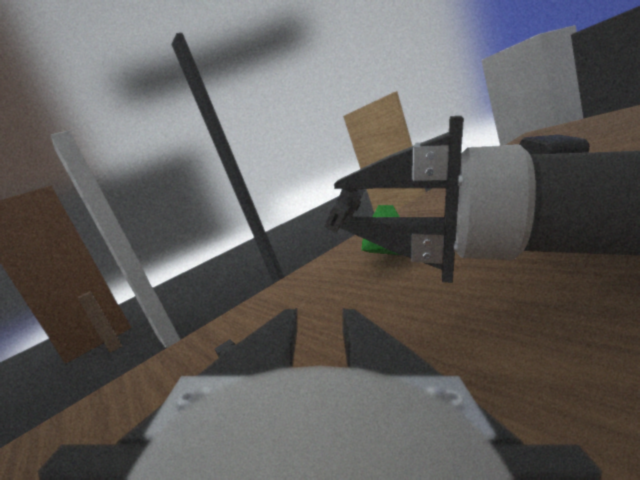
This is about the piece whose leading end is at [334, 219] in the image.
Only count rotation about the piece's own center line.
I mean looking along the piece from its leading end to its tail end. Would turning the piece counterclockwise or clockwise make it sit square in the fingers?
counterclockwise

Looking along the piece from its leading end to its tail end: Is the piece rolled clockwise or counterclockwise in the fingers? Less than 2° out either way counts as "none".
clockwise

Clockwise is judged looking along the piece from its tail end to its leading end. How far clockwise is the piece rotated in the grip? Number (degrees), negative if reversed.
-28

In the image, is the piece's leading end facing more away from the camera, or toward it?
toward
